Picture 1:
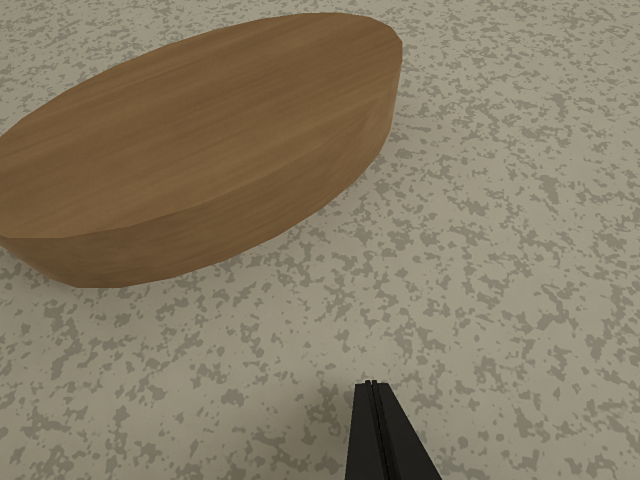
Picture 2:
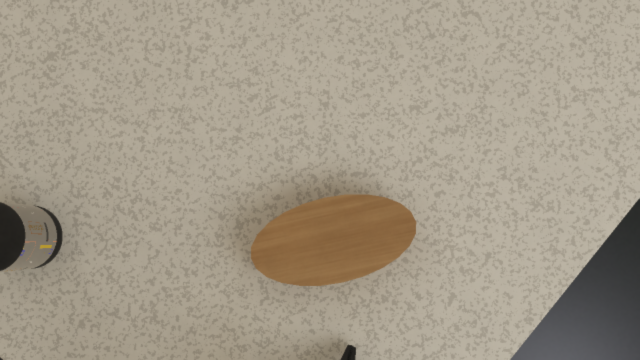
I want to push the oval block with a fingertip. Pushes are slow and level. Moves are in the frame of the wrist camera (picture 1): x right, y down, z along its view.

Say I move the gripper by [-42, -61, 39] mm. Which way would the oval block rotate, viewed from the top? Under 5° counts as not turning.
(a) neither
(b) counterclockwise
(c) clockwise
a

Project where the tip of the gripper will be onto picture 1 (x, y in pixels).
[232, 172]

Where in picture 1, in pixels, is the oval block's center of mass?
[220, 137]

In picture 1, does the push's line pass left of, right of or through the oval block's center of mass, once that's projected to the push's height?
Through it
